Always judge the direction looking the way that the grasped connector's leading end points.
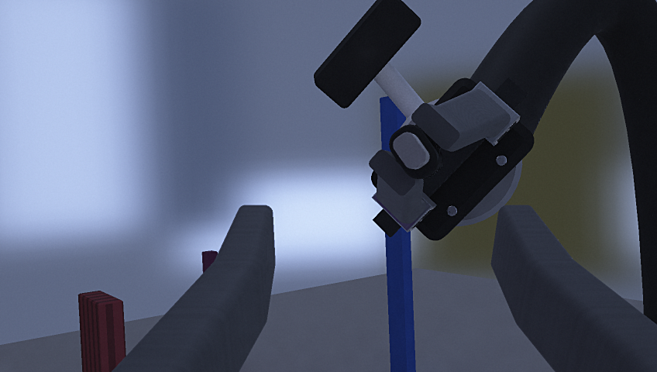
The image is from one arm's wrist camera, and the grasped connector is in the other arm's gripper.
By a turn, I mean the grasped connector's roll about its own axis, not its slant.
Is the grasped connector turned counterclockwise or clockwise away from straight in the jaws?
Counterclockwise
